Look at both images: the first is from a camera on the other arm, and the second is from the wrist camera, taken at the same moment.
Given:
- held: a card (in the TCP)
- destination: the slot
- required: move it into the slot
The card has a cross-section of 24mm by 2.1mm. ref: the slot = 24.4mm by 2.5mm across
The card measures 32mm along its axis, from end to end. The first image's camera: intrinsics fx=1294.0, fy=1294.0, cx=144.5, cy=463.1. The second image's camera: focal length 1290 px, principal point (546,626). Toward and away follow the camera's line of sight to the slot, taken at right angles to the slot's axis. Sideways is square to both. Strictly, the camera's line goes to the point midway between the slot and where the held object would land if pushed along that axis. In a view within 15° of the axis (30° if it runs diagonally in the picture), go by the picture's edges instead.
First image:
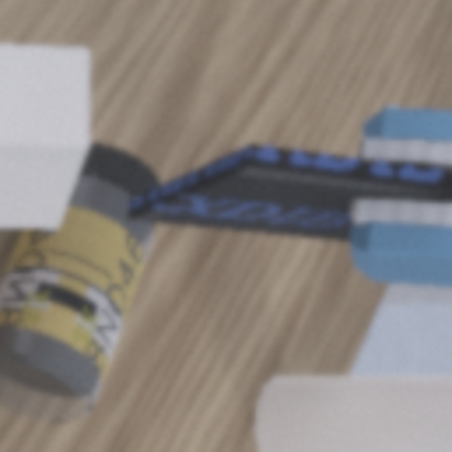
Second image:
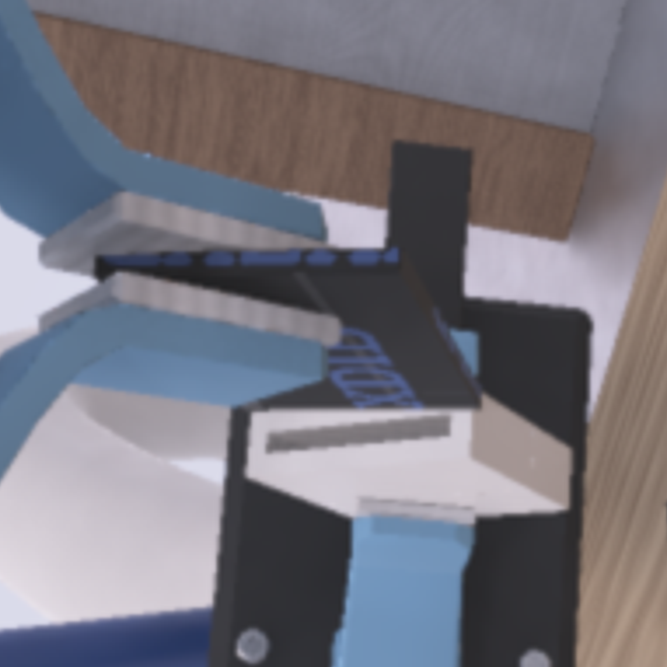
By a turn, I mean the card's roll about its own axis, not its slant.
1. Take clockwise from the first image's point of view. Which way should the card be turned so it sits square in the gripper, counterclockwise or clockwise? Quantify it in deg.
2° clockwise
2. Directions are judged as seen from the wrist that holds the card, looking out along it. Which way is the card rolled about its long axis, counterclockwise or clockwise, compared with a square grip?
clockwise
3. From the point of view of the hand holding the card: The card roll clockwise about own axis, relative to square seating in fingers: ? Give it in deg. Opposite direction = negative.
2
